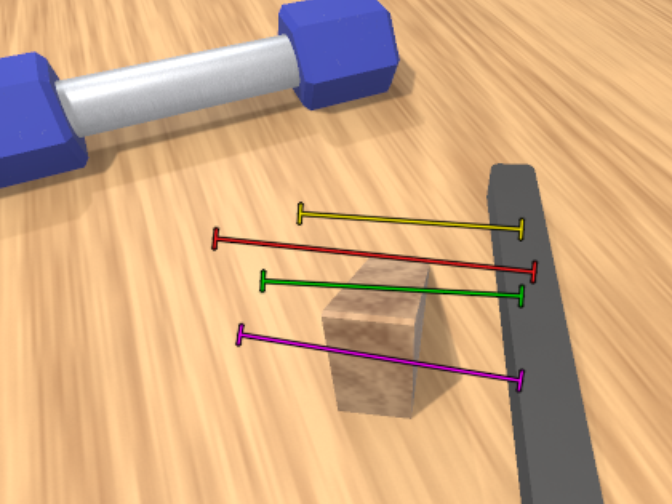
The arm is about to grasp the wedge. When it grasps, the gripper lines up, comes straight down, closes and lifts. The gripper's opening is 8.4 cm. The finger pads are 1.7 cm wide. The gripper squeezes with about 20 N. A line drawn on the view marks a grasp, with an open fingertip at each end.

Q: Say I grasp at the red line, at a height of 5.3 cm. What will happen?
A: The fingers miss it, and close on air.
